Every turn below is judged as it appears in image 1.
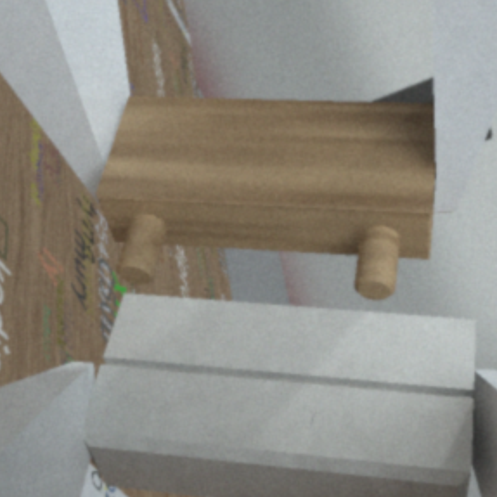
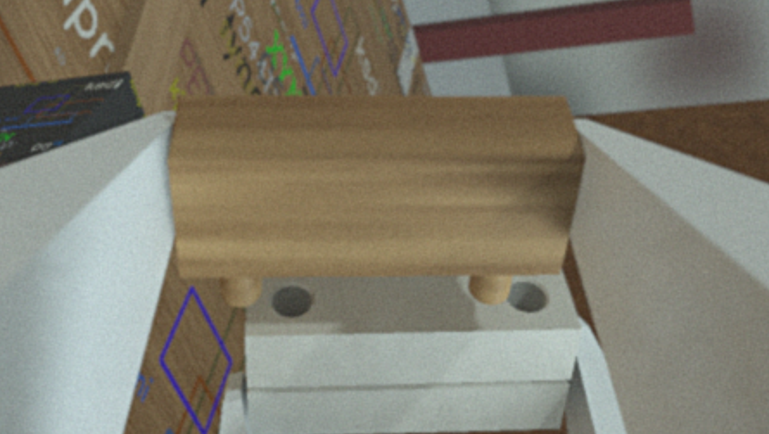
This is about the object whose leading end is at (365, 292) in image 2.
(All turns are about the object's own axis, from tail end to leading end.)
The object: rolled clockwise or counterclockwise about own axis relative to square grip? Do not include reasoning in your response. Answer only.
Clockwise
